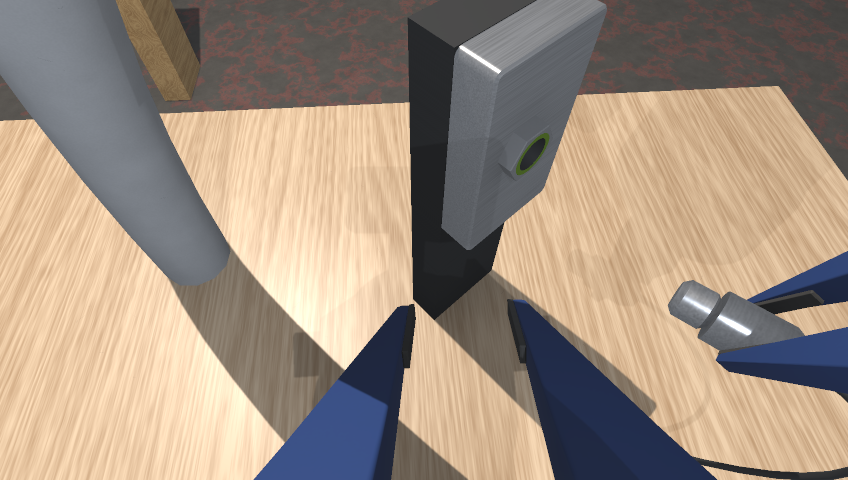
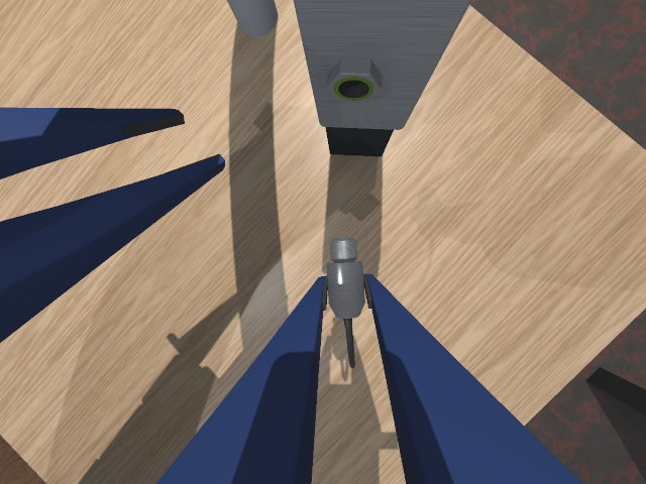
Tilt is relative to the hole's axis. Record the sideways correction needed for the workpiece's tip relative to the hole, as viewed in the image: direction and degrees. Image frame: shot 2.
Right, 7.7°
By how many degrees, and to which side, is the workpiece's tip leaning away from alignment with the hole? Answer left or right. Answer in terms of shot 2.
7.7 degrees, left
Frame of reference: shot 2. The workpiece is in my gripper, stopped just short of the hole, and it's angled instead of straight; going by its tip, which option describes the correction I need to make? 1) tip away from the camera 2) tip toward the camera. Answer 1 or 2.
2
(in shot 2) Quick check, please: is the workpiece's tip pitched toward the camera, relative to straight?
No
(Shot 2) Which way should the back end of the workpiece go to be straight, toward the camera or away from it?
Away from the camera, by 4.2°.
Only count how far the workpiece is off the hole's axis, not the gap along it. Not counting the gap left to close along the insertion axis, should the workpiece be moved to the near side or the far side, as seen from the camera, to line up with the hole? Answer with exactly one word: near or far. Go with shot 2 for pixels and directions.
near
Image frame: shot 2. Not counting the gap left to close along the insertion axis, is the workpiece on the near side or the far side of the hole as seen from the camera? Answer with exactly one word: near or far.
far
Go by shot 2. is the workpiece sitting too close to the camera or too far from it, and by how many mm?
too far from the camera, 16 mm
